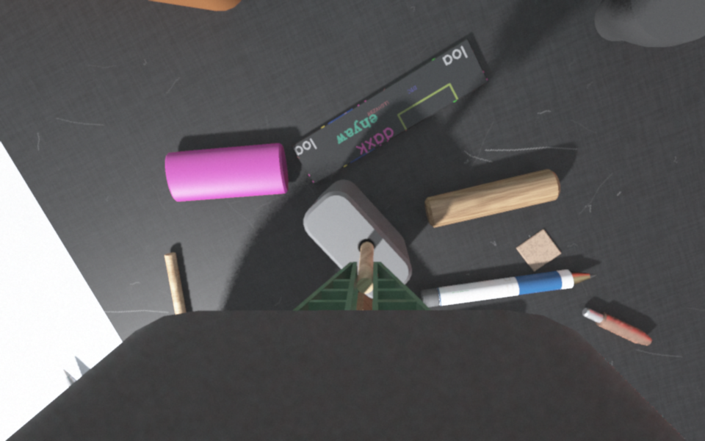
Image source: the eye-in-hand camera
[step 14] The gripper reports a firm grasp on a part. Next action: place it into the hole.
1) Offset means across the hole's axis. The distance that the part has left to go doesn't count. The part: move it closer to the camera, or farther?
Closer
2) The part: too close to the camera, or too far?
Too far
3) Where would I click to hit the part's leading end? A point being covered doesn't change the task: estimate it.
(367, 248)
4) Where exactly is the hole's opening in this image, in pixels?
(366, 246)
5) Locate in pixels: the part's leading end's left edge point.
(360, 247)
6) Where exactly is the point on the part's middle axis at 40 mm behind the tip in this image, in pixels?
(365, 279)
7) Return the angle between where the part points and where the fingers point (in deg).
0°
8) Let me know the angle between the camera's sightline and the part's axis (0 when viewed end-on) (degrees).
17°
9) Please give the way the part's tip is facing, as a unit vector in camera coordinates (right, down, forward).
[0.05, -0.23, 0.97]
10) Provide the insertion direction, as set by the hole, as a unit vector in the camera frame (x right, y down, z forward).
[0.05, -0.23, 0.97]
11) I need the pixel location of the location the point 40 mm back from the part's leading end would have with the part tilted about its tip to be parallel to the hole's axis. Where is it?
(365, 279)
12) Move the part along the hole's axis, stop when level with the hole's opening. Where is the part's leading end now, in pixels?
(367, 248)
